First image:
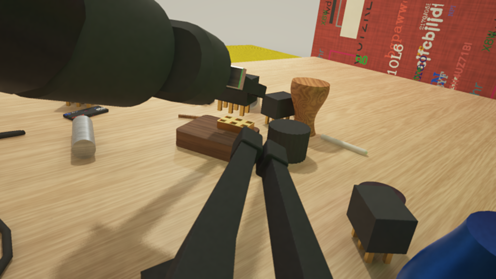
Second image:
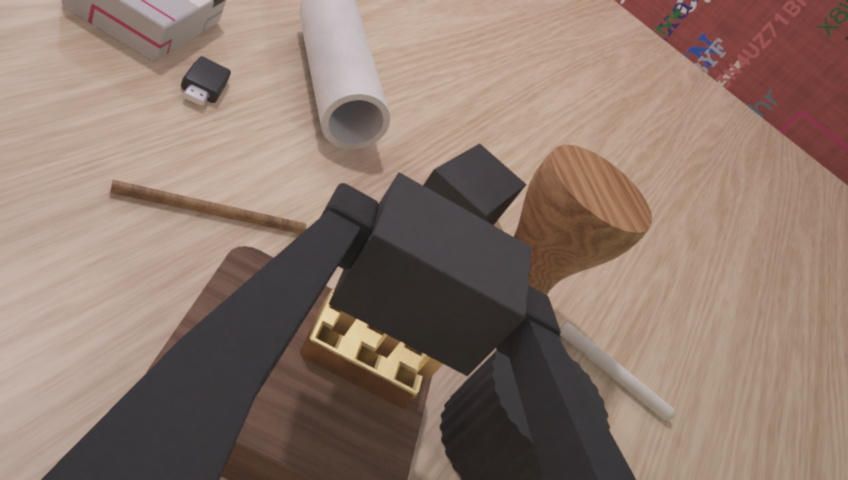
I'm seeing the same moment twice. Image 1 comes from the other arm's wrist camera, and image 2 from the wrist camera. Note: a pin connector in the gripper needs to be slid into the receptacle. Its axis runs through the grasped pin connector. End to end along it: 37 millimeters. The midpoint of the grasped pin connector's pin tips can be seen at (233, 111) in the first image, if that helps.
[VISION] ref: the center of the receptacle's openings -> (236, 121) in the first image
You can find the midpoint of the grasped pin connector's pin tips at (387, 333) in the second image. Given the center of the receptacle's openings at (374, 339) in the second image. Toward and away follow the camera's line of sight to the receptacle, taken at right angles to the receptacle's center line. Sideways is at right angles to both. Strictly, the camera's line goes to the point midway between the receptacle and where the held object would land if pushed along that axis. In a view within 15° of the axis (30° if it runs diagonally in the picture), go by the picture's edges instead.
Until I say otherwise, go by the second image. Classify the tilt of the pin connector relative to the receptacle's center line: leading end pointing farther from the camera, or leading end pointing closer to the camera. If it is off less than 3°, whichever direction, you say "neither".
neither

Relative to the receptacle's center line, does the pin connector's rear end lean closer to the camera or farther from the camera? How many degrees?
0°

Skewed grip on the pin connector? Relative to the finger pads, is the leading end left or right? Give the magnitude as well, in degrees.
0°

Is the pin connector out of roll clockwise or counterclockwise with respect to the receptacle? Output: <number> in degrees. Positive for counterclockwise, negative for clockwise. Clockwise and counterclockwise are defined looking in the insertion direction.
+1

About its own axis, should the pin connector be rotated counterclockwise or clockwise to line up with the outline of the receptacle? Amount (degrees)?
1° clockwise

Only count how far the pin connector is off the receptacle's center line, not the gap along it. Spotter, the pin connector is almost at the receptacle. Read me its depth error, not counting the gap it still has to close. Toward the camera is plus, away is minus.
+7.6 mm

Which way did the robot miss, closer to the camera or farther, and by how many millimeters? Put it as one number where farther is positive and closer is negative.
-7.6 mm
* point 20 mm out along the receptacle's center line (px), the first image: (237, 102)
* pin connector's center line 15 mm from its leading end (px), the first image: (234, 96)
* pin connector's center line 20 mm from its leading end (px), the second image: (424, 285)
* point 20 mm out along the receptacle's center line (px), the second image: (407, 296)
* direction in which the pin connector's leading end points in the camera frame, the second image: [-0.47, 0.64, 0.61]
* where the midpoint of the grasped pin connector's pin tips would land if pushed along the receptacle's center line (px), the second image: (366, 359)
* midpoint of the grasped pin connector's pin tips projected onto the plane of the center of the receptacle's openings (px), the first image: (232, 123)

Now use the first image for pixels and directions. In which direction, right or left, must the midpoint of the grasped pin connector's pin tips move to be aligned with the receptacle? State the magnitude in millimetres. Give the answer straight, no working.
3.6 mm right
